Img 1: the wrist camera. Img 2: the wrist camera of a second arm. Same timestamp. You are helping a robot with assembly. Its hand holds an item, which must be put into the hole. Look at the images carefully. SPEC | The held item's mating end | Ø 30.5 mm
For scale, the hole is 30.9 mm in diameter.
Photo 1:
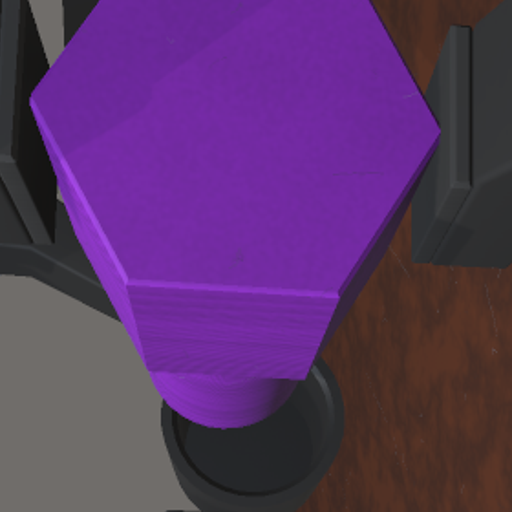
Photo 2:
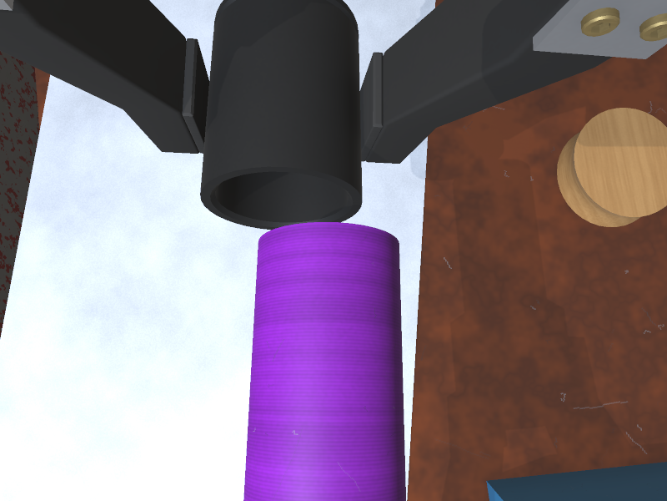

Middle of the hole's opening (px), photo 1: [253, 416]
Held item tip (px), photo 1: [225, 350]
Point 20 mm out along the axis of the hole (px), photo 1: [256, 396]
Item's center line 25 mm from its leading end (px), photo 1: [227, 316]
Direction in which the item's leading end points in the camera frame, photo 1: [-0.13, 0.13, 0.98]
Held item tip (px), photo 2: [328, 245]
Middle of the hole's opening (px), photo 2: [282, 203]
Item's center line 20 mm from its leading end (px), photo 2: [327, 338]
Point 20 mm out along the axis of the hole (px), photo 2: [280, 286]
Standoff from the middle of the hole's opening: 12.1 mm
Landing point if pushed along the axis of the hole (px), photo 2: [328, 194]
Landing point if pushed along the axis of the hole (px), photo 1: [225, 365]
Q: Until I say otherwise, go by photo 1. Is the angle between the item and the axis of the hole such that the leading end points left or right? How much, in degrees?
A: 1 degree left
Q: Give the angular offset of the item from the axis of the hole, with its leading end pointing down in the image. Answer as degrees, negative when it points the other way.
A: -1
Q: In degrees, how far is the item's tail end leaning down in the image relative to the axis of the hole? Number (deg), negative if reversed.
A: 1
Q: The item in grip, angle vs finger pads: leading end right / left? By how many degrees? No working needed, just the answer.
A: 1 degree left
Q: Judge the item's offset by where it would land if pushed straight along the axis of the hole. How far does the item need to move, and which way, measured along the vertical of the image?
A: 10.5 mm toward the bottom
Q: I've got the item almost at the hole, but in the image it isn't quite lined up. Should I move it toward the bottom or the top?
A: bottom
